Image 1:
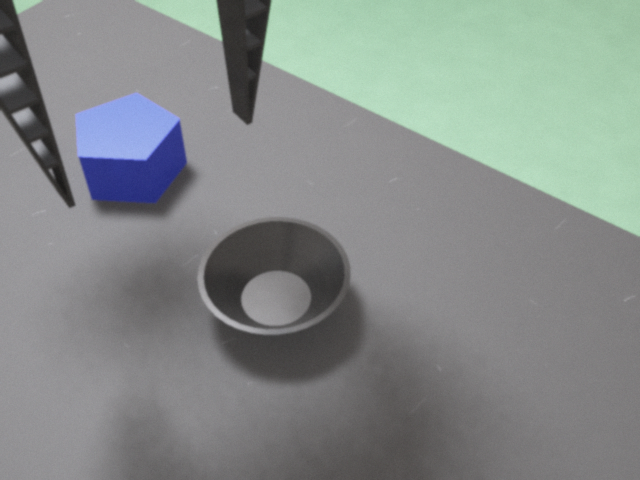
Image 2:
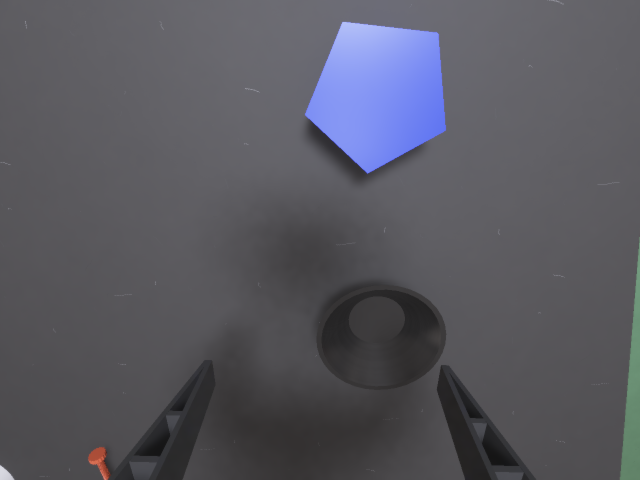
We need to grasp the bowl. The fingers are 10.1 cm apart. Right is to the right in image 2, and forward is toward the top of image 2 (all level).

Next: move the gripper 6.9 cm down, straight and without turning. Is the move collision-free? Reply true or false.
true
